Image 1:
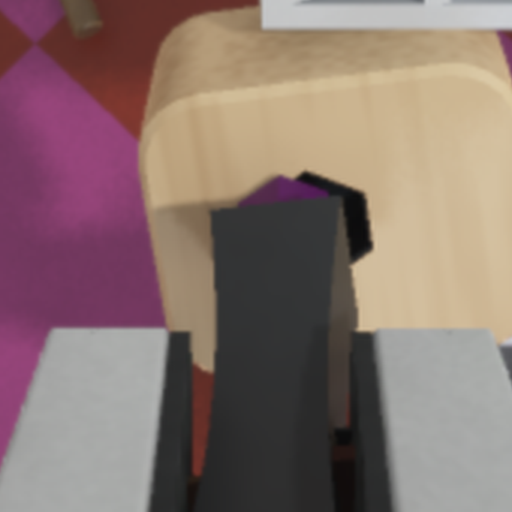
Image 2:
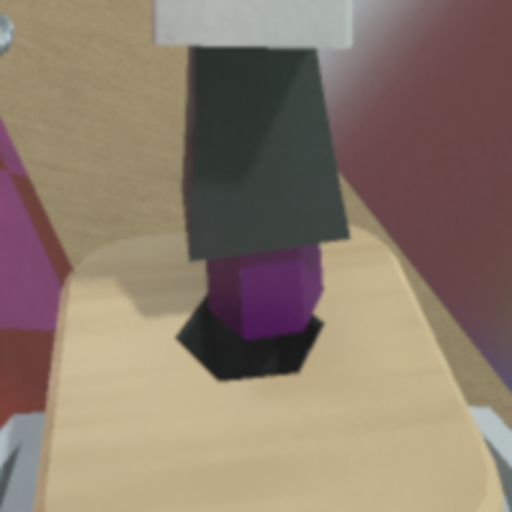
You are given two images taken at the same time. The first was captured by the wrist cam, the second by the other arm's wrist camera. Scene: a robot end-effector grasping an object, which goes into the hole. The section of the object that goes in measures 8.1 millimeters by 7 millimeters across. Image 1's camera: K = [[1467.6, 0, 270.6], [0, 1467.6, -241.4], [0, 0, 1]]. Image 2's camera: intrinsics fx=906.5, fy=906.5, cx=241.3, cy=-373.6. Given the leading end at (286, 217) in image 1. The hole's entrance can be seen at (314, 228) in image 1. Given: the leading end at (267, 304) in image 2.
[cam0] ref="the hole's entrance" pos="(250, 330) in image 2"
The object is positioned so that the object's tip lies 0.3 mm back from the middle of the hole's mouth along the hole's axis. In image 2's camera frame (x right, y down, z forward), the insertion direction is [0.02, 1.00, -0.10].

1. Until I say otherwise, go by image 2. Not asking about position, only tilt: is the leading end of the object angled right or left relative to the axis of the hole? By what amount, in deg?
3° right

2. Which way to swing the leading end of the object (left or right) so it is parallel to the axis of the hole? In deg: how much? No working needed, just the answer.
3° left

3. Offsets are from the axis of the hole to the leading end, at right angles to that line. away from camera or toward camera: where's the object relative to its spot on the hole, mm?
away from camera, 2.1 mm

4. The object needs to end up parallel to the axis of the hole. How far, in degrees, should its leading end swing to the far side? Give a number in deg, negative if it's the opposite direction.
1
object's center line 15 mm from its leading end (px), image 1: (282, 346)
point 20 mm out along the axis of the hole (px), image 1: (318, 397)
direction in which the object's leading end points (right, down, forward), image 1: [0.03, -0.29, 0.96]
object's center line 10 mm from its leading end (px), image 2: (256, 151)
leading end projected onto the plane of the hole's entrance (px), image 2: (267, 309)
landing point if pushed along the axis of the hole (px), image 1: (286, 215)

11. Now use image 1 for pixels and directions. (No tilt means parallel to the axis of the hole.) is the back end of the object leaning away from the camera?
yes

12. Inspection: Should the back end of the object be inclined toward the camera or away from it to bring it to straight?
The back end should be inclined 3° toward the camera.
